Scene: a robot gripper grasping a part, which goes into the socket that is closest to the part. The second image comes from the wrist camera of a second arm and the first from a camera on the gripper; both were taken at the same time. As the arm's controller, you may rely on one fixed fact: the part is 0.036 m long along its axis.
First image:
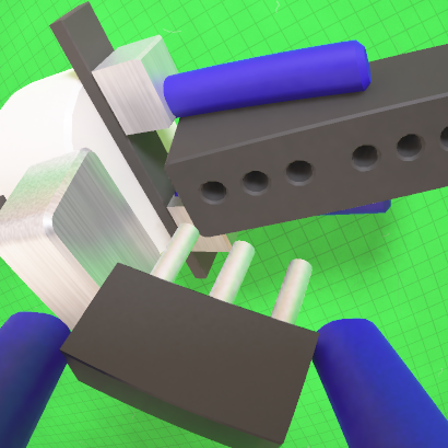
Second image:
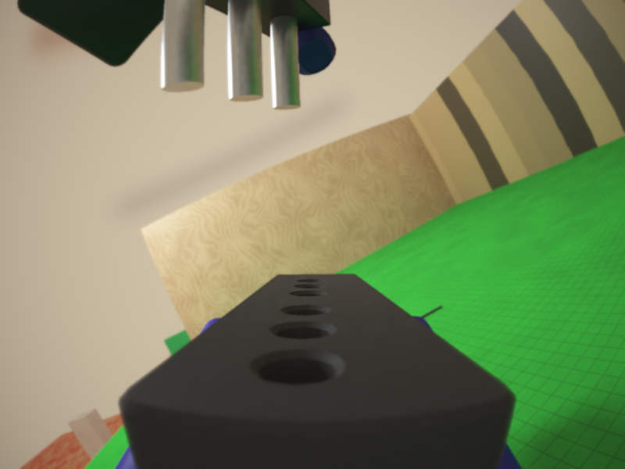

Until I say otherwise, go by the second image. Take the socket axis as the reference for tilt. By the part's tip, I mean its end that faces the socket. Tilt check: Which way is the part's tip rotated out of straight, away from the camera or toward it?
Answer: The tip is rotated 16° away from the camera.
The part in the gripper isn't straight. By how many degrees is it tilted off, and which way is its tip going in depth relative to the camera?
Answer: 16°, tip away from the camera
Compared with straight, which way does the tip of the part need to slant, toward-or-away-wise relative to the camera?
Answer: Toward the camera
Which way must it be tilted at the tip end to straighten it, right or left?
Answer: left
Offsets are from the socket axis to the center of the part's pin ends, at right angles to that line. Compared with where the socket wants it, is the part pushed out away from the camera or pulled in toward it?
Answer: Pushed out
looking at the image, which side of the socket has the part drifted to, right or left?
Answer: left
